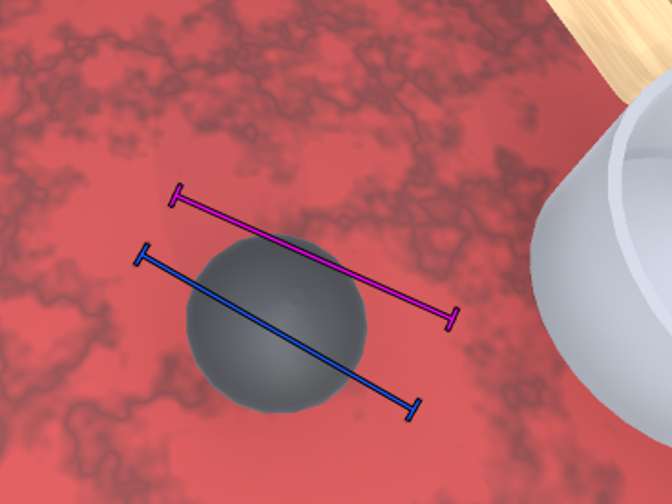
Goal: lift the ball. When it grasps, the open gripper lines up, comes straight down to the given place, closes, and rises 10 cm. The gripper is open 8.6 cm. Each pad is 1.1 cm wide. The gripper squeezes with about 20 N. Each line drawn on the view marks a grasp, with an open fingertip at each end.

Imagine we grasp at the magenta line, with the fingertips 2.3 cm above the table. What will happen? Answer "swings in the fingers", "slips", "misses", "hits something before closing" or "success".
slips
